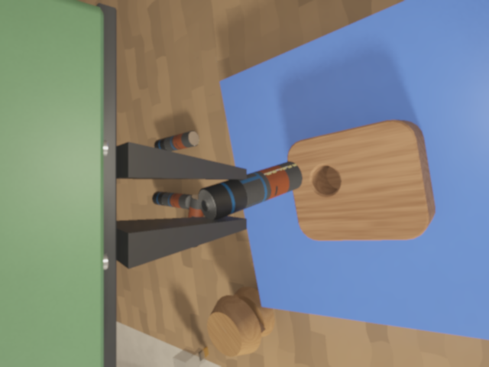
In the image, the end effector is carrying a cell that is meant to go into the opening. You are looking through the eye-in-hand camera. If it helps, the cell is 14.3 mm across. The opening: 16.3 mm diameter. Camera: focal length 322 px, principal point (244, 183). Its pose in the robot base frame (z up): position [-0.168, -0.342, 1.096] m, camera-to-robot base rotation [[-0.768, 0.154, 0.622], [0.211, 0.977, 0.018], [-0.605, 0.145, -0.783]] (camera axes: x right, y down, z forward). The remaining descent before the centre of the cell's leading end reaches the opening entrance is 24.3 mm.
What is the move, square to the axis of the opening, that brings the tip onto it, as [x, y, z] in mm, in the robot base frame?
[-5.2, 7.0, 0.0]
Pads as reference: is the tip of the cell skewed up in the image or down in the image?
up
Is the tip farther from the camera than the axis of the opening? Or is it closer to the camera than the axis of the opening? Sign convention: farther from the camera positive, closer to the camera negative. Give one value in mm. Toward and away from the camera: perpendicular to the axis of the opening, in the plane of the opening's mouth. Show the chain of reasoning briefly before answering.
Tip at (292, 175), opening at (324, 180)
Gap along the axis ≈ 24.3 mm
Pushed straight in, it lands at (313, 169)
Its miss has a component of 7.7 px farther from the camera
Scale that way ≈ 1.68 px/mm
Offset = 7.7 / 1.68 = 4.6 mm
So: 4.6
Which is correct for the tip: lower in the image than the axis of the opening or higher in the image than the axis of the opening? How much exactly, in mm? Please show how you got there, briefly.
Tip at (292, 175), opening at (324, 180)
Gap along the axis ≈ 24.3 mm
Pushed straight in, it lands at (313, 169)
Its miss has a component of 13.5 px up in the image
Scale that way ≈ 1.82 px/mm
Offset = 13.5 / 1.82 = 7.4 mm
So: higher, 7.4 mm
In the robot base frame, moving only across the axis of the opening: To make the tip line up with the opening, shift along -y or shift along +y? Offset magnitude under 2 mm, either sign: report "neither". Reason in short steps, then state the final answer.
Move down in the image ≈ 7.4 mm, along [-0.09, 1.00, 0.00]
Move farther from the camera ≈ -4.6 mm, along [1.00, 0.09, 0.00]
y: 7.4 × 1.0 + -4.6 × 0.09 = 7.0 mm
So: +y
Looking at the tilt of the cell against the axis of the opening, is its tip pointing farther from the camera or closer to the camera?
closer
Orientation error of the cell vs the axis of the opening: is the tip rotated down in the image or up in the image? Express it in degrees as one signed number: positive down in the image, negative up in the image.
-3
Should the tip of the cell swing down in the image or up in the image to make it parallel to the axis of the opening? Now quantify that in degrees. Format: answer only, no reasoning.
down, 3 degrees
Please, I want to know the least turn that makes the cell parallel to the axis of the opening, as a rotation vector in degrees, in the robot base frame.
[4, -16, 0]
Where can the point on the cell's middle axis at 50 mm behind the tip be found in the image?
(206, 204)
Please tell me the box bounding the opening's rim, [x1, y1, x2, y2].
[311, 165, 339, 195]
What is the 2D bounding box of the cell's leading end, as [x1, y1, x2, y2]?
[281, 161, 302, 189]
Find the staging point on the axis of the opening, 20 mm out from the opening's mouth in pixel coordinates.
(308, 186)
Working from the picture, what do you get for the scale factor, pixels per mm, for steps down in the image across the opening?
1.8
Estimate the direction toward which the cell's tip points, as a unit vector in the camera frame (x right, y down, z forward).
[0.78, -0.26, 0.57]
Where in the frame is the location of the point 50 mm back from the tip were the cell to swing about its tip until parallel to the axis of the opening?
(226, 191)
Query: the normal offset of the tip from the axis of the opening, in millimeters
8.7 mm
